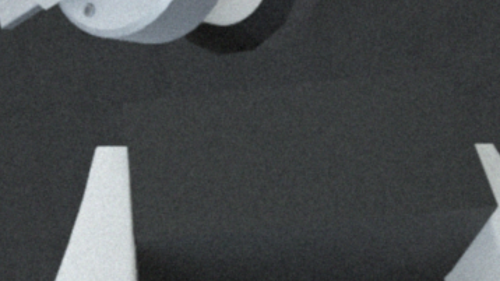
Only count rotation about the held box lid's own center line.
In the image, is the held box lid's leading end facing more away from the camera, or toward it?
away
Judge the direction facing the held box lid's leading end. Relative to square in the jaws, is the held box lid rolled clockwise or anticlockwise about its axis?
clockwise
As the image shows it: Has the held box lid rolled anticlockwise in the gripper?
yes
